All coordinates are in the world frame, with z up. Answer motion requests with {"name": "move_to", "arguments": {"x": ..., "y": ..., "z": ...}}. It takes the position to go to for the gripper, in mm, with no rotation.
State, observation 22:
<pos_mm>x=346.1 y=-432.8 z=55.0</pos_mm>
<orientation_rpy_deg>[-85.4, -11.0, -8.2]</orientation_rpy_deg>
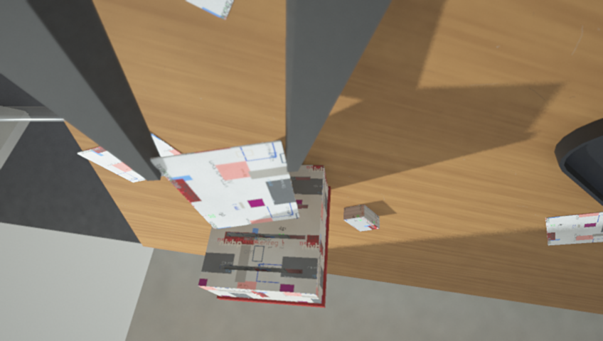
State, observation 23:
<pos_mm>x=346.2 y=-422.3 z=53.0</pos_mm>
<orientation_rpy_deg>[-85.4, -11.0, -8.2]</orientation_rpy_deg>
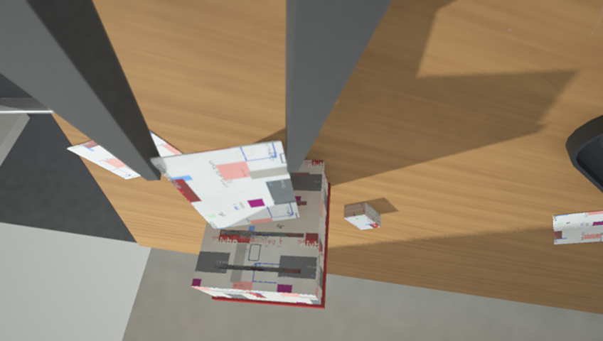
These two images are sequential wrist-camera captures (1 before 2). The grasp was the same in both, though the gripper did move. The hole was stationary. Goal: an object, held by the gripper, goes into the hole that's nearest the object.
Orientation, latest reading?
[-85.4, -11.0, -8.2]
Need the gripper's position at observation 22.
x=346.1 y=-432.8 z=55.0
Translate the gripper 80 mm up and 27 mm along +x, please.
{"name": "move_to", "arguments": {"x": 373.2, "y": -422.3, "z": 133.0}}
